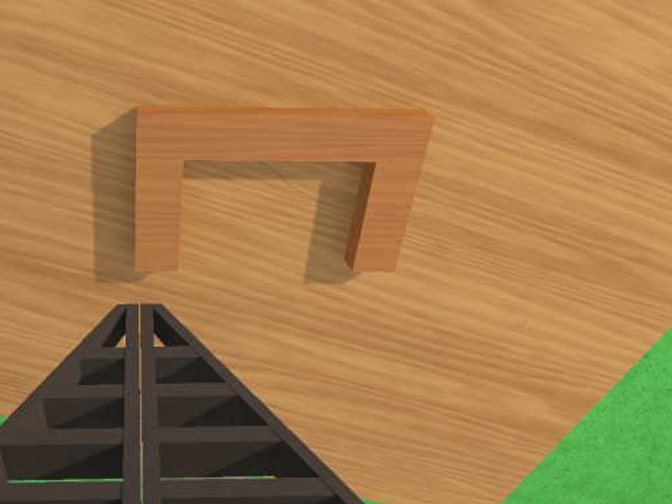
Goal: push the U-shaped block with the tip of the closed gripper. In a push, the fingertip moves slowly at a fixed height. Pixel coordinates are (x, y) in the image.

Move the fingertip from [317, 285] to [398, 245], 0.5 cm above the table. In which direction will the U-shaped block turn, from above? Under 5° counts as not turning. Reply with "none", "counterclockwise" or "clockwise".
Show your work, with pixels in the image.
In the image, it goes mostly right.
The center of mass is at [274, 173].
The push's line passes below the center of mass.
Pushing right, below the center of mass, turns it counterclockwise.
Answer: counterclockwise
